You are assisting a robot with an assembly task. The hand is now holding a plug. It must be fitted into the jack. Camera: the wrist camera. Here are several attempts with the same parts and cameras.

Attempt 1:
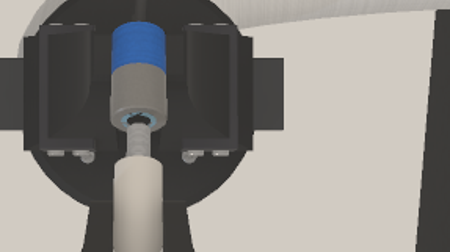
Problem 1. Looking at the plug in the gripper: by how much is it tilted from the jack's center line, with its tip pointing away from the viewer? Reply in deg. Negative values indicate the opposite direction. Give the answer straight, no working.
3
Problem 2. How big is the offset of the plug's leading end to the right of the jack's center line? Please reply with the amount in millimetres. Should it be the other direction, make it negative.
0
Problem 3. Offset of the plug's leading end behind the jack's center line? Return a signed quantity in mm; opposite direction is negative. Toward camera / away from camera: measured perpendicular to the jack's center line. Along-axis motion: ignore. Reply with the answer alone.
-2
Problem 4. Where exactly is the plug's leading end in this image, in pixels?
(138, 126)
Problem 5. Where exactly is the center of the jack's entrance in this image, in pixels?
(138, 120)

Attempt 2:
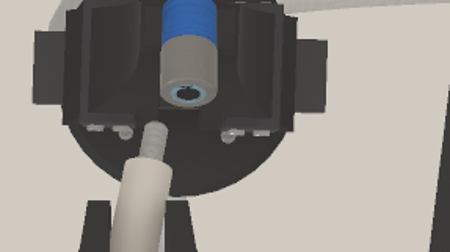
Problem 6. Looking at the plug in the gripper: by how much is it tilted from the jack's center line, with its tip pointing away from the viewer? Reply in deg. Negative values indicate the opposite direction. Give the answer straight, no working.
-2
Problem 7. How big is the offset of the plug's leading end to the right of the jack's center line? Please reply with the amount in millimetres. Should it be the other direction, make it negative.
-7
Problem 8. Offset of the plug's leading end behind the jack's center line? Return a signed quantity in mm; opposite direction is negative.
0
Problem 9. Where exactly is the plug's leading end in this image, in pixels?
(157, 125)
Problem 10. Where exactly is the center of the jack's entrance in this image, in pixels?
(188, 93)

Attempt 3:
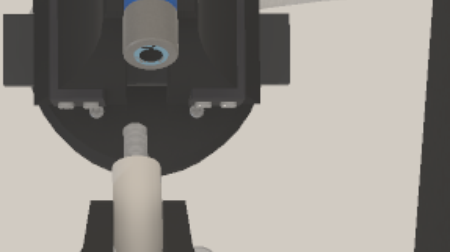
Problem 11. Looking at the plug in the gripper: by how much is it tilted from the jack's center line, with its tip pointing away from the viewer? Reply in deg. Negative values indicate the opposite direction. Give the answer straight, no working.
2
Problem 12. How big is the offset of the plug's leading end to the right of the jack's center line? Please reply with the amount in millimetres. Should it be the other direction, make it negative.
-4
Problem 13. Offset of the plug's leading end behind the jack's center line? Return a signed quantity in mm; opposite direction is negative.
1
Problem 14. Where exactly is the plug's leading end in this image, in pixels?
(134, 126)
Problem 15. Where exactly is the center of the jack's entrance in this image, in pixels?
(151, 55)

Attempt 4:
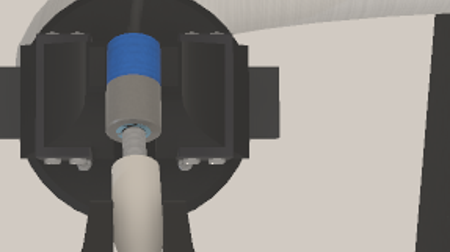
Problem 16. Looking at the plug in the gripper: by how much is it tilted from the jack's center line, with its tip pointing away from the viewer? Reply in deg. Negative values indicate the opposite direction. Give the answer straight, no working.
10
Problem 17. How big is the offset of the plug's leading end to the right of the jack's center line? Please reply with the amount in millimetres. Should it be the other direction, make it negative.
0
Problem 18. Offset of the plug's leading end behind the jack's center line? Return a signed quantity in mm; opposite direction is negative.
-2
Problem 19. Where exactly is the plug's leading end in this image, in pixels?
(133, 131)
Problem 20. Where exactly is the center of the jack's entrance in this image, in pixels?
(133, 132)
